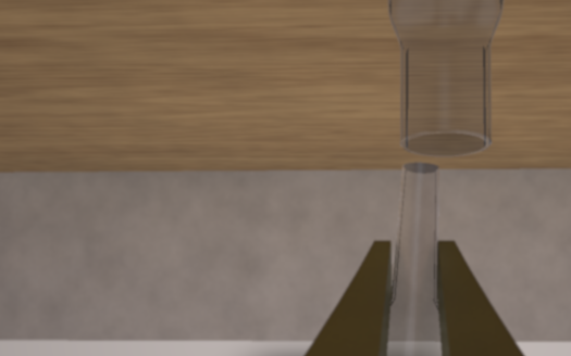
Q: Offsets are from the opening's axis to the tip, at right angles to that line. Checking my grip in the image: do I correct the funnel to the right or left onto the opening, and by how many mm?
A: Right, 7 mm
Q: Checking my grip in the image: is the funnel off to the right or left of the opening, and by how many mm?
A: Left, 7 mm
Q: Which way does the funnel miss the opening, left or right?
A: left
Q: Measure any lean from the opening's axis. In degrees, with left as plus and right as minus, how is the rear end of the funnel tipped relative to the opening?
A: +2.9°
